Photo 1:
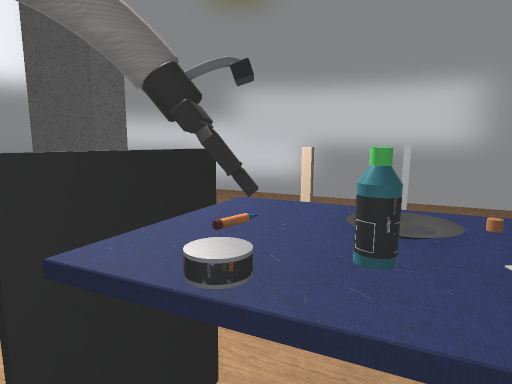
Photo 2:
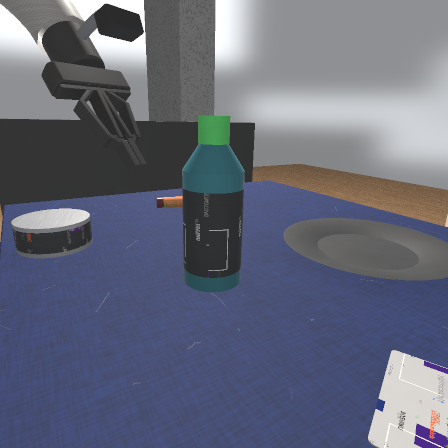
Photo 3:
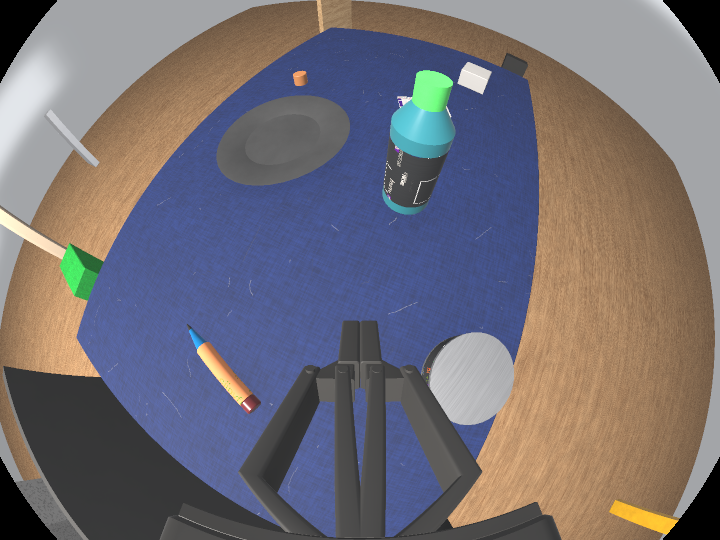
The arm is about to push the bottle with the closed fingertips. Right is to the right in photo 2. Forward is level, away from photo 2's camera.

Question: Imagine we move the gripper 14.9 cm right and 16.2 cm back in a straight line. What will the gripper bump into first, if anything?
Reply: The bottle
